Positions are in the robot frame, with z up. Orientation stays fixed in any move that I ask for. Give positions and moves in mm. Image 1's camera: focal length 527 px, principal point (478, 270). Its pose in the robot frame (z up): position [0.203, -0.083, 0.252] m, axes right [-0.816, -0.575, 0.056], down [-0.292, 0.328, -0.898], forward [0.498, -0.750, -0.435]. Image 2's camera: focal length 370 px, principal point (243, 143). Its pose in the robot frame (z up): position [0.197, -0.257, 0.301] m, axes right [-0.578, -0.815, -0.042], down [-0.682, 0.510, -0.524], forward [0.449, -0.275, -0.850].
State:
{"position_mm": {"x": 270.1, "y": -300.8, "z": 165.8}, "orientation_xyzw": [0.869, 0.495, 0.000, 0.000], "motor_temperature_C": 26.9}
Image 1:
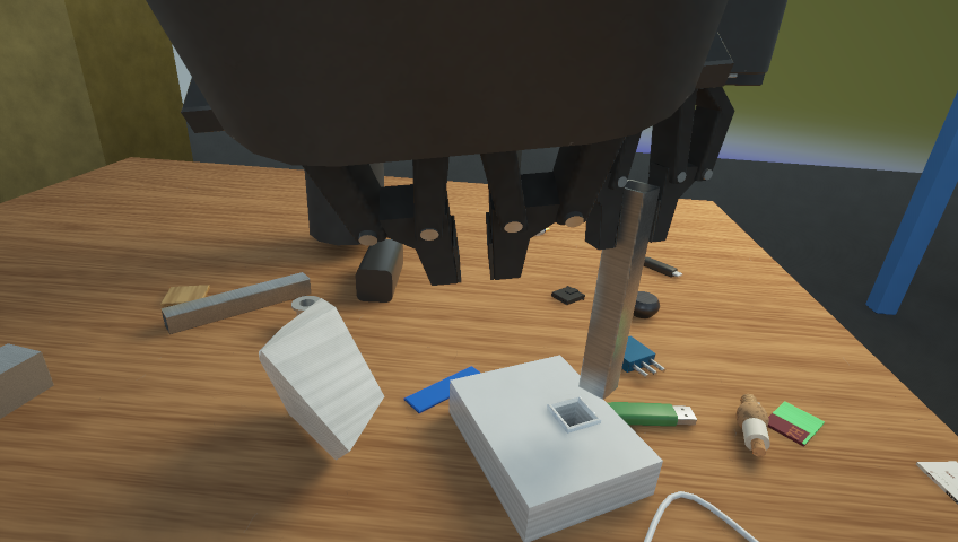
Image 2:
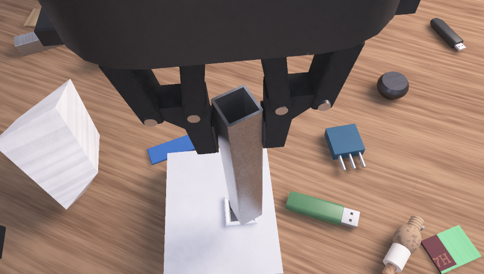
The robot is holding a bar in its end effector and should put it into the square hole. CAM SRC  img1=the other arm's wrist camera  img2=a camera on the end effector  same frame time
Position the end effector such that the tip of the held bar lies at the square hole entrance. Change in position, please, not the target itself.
{"x": 10.9, "y": -1.6, "z": -23.3}
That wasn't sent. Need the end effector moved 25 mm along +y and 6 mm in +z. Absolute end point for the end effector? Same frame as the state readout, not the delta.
{"x": 270.1, "y": -275.8, "z": 171.8}
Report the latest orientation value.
[0.869, 0.495, 0.000, 0.000]
